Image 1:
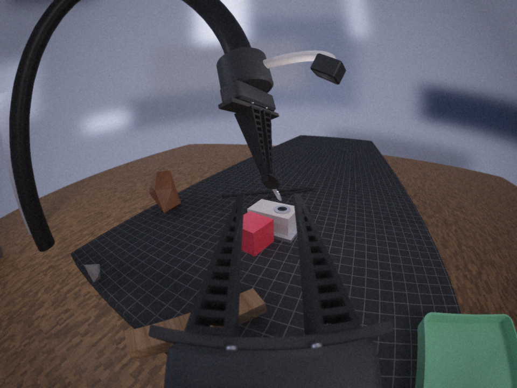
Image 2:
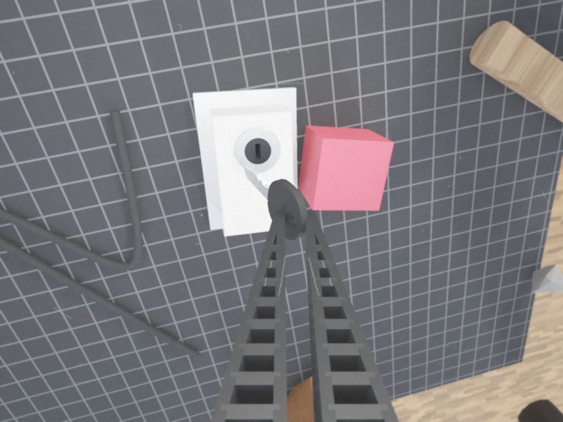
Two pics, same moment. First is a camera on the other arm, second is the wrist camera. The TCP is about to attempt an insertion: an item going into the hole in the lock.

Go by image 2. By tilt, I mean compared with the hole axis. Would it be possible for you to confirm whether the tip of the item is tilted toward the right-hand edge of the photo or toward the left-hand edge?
It is tilted toward the left-hand edge.
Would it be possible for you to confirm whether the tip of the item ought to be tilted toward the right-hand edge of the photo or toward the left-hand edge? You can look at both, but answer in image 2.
It ought to be tilted toward the right-hand edge.
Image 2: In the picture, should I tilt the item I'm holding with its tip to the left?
No
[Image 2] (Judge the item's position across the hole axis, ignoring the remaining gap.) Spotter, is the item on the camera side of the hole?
No
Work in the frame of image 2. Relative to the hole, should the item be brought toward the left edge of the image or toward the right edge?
It should be brought toward the right edge.
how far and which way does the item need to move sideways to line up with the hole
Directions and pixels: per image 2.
8.2 mm right
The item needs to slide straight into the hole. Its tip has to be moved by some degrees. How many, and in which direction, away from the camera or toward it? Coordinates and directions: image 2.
23 degrees, away from the camera.
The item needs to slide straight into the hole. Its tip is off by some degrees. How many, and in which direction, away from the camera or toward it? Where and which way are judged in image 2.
23 degrees, toward the camera.
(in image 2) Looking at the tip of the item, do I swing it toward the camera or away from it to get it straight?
Away
